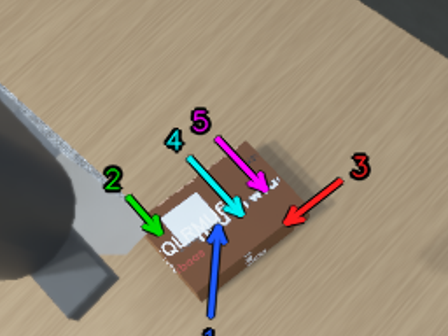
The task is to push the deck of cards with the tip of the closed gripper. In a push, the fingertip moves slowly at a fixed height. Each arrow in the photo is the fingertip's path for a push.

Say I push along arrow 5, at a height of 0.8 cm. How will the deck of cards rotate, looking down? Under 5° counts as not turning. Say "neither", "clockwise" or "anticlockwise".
clockwise
